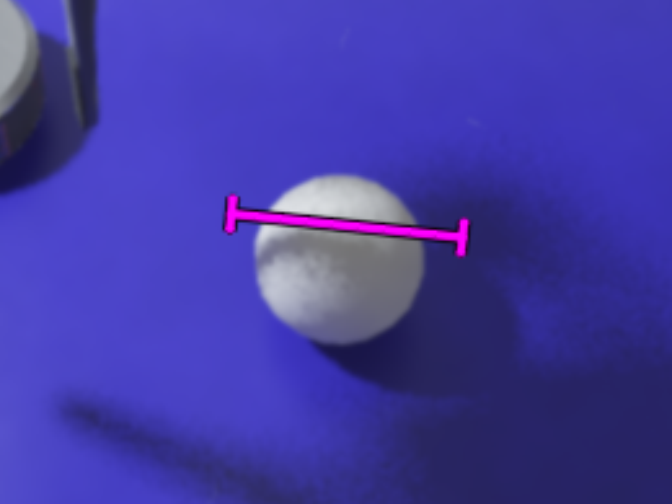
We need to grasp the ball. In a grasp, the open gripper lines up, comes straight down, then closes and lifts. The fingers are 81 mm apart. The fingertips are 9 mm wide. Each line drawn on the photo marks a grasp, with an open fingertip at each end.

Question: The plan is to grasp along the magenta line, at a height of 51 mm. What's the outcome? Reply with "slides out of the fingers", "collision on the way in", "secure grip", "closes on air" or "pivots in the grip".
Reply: slides out of the fingers
